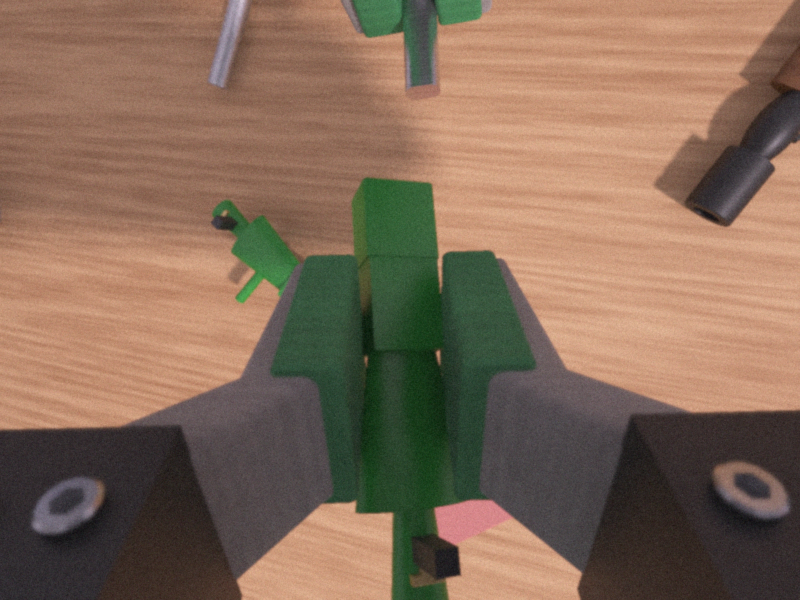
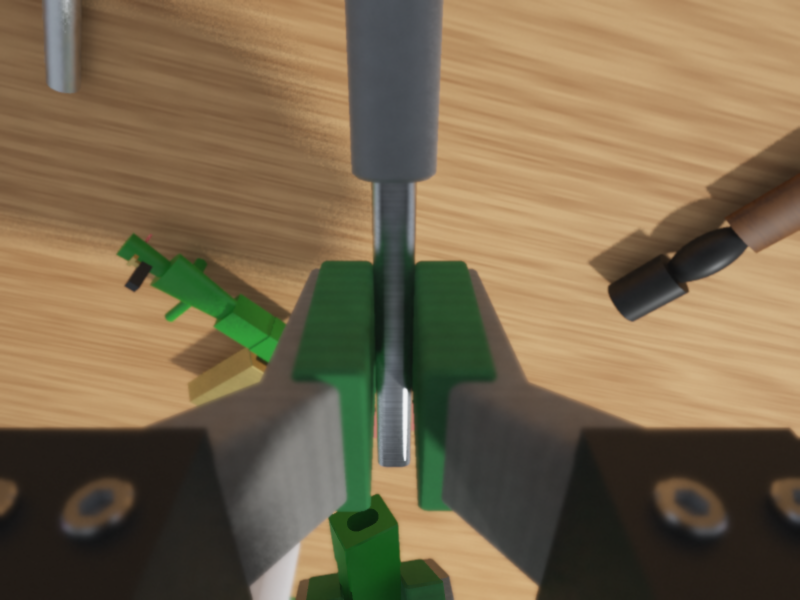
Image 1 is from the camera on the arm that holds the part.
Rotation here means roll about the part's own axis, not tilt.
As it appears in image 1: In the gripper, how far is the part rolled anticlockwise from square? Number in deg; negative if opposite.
-18
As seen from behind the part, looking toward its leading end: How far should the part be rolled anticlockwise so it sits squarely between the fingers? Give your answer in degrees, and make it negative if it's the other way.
18
